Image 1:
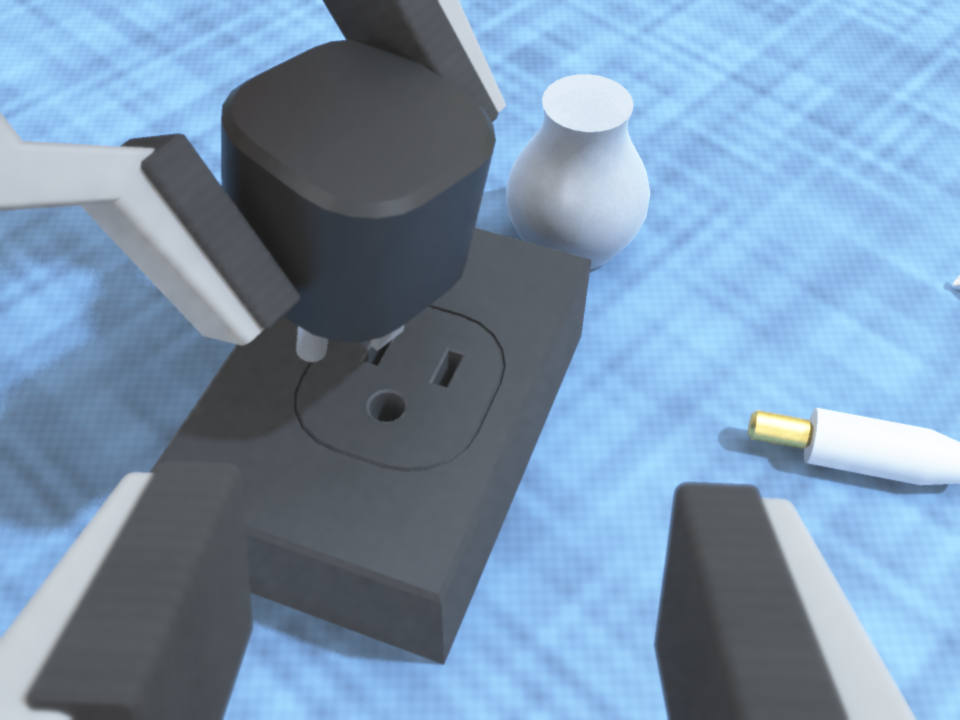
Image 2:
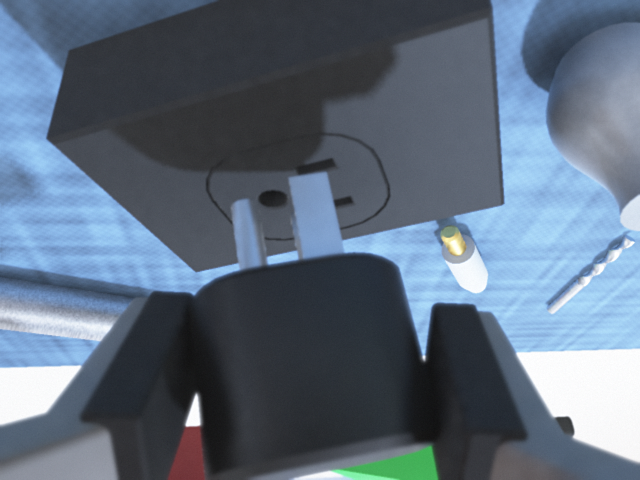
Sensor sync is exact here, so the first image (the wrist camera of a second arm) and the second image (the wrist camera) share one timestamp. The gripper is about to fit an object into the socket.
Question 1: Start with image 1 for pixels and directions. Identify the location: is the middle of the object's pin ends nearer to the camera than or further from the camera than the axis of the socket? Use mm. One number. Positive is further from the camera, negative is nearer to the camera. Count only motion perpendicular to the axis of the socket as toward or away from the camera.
4.6
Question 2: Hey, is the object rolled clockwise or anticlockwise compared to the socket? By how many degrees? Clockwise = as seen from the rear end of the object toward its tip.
clockwise, 18°
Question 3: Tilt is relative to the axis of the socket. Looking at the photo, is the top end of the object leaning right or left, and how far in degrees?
Right, 10°
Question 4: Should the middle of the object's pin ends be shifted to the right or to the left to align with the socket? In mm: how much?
right, 9.7 mm
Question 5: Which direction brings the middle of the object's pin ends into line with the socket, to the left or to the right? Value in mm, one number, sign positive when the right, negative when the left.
9.7
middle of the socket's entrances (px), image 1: [401, 379]
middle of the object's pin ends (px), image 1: [336, 333]
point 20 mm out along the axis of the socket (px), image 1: [394, 299]
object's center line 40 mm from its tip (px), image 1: [359, 141]
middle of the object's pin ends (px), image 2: [278, 198]
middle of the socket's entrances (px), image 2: [300, 193]
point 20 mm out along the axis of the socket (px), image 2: [305, 283]
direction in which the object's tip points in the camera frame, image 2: [-0.19, -0.89, 0.41]
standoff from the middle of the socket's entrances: 8.1 mm
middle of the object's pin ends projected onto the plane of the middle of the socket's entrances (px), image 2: [277, 162]
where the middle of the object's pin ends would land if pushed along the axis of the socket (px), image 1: [341, 364]
